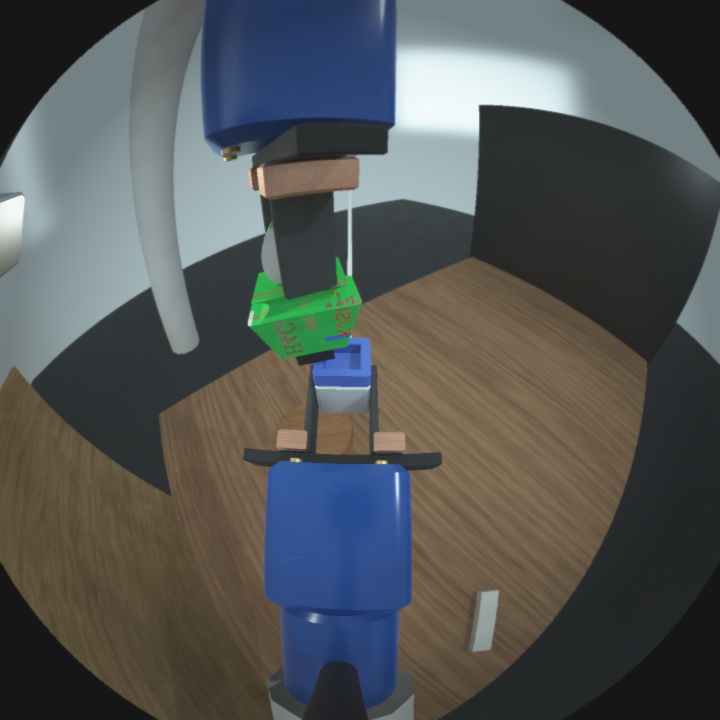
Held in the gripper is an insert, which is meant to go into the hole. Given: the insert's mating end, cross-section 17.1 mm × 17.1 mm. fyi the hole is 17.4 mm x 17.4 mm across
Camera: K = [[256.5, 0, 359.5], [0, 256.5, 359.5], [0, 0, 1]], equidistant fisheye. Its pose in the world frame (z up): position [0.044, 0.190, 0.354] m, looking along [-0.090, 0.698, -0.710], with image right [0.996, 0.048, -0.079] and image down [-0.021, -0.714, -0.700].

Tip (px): (315, 350)
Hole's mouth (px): (342, 355)
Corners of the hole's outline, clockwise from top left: (326, 343), (360, 343), (360, 368), (323, 368)
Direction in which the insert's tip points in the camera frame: [0.06, 0.69, 0.72]
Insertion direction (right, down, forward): [-0.01, 0.71, 0.70]
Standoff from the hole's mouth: 3.2 mm
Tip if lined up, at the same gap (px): (342, 350)
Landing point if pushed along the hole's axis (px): (316, 355)

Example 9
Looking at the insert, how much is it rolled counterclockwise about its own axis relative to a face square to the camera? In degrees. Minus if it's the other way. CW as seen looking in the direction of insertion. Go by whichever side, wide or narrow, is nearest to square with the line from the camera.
-5

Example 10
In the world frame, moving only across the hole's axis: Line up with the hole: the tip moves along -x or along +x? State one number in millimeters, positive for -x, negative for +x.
-13.1

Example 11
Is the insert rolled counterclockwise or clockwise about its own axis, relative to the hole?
Counterclockwise

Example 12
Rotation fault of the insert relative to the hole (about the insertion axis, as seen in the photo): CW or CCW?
CCW

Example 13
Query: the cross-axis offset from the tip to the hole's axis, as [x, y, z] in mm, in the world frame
[13.1, 0.6, -1.1]

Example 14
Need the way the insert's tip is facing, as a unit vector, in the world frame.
[-0.02, 0.02, -1.00]

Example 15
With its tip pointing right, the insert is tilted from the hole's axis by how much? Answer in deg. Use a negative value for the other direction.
+4

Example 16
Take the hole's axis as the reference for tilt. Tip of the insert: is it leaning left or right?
Right.

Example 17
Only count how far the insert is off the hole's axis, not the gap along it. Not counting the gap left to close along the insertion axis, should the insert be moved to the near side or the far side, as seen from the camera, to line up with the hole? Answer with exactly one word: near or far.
near

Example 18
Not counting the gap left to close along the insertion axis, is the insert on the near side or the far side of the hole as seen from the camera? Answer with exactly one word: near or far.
far

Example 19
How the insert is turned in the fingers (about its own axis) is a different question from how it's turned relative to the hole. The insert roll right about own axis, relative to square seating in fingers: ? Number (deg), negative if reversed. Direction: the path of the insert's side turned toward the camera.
-14
